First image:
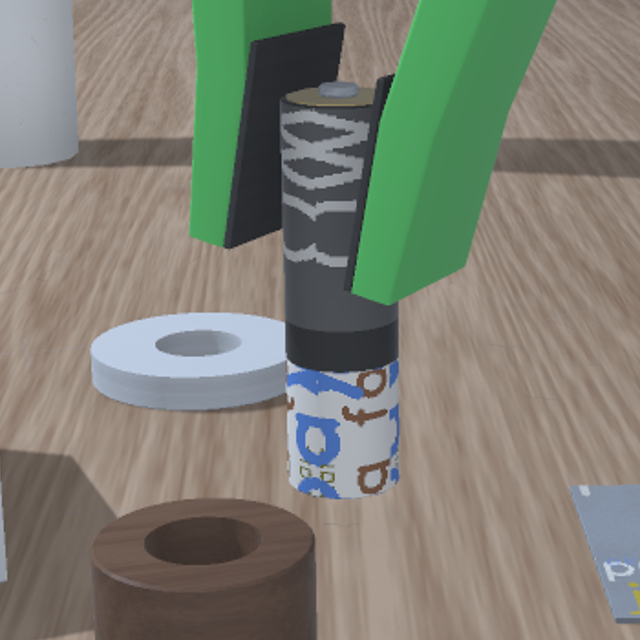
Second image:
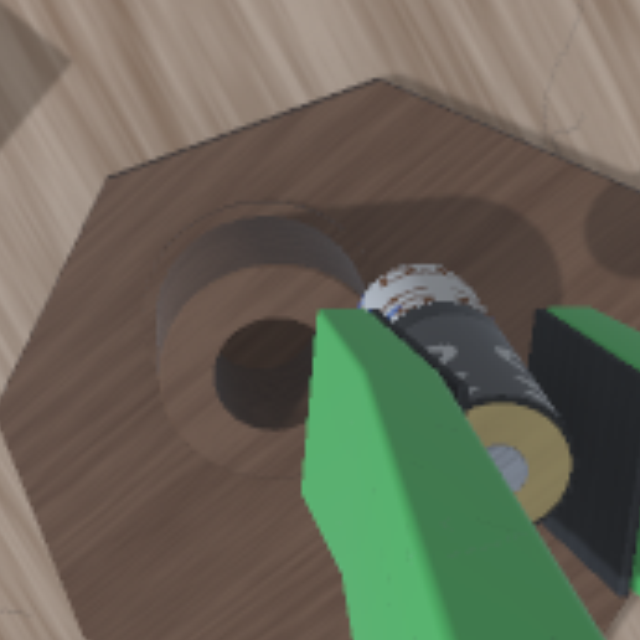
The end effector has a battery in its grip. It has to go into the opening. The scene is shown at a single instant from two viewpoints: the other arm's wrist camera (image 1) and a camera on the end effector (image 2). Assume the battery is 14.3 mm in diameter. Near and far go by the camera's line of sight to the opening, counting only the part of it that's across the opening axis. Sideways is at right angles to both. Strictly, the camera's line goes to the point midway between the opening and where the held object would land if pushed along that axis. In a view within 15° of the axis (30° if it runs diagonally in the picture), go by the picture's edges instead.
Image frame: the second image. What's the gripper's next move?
Move the battery 18 mm to the left and 3 mm further from the camera. Then push it straight in.
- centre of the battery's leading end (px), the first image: (344, 479)
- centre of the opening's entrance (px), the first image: (203, 540)
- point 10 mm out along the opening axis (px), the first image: (200, 468)
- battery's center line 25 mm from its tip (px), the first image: (341, 293)
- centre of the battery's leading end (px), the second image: (417, 320)
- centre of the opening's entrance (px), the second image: (274, 374)
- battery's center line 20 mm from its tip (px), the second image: (444, 370)
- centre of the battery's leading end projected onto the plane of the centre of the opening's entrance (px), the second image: (407, 303)
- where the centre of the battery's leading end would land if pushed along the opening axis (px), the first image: (344, 534)
